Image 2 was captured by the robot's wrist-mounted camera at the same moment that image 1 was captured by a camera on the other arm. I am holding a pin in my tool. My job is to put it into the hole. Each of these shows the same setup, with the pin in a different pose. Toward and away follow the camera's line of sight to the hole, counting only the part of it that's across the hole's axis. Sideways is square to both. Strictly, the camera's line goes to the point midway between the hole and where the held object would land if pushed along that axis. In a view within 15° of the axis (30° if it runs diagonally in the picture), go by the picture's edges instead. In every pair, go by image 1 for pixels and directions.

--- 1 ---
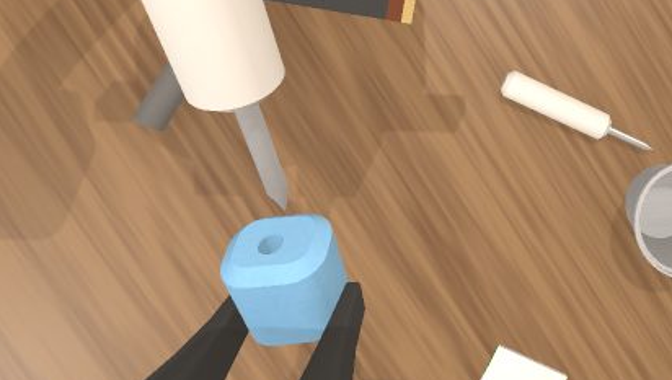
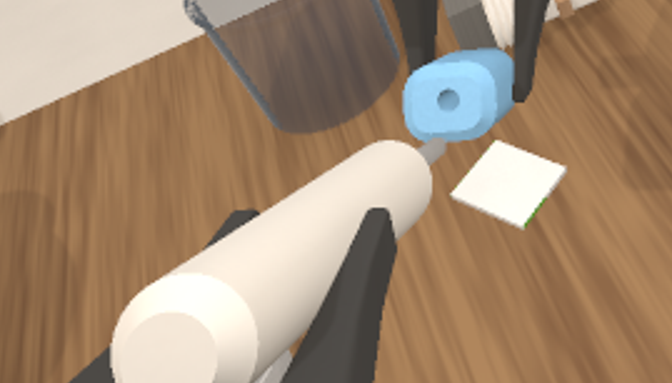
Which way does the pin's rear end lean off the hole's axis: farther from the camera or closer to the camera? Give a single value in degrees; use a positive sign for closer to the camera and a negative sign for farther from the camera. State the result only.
0
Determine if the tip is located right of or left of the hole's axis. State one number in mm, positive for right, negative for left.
+3.3
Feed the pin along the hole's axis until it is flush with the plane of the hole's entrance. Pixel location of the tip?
(285, 211)

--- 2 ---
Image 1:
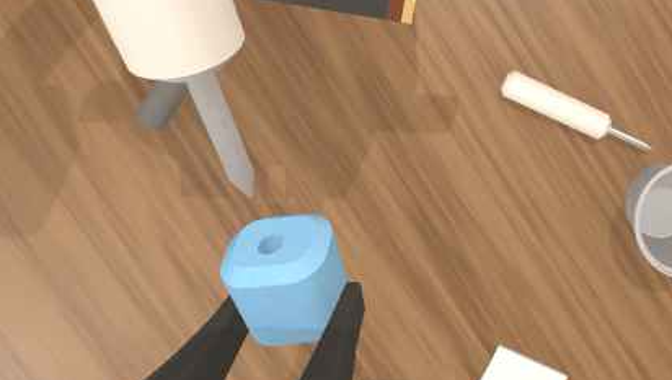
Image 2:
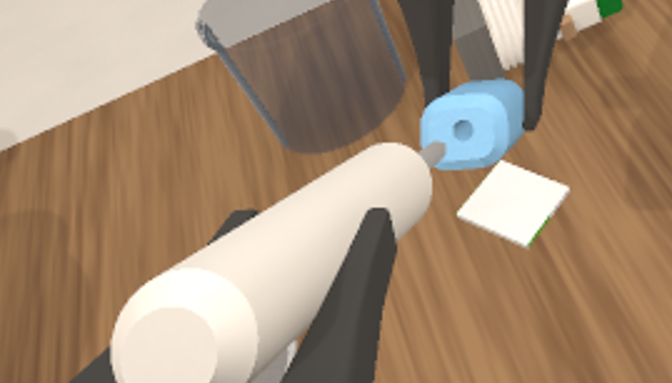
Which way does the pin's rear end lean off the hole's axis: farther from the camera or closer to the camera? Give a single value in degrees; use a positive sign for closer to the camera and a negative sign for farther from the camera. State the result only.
0
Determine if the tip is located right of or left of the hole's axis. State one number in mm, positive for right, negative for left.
0.0
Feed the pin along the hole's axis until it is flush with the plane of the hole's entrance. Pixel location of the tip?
(270, 244)
